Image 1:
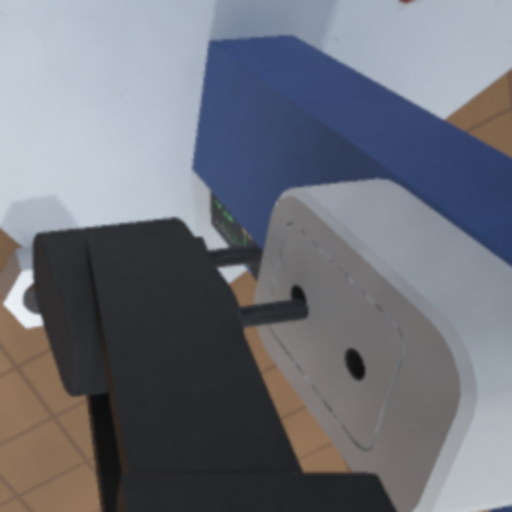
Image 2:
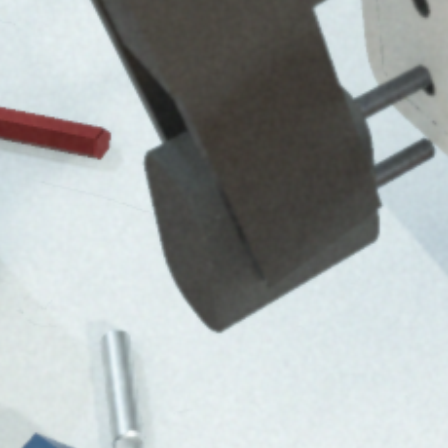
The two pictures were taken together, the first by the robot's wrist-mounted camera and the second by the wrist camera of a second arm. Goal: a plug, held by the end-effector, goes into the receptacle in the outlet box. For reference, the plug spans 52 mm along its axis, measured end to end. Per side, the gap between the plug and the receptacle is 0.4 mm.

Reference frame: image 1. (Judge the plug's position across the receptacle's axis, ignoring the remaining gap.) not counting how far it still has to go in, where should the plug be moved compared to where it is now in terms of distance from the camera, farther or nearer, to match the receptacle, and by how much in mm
nearer, 12.0 mm

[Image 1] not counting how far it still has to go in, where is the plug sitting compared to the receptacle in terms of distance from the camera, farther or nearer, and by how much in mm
farther, 12.0 mm

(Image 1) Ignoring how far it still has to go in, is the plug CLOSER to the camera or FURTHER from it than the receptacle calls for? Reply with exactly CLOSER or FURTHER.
FURTHER

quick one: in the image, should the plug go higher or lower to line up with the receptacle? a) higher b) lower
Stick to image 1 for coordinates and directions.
b
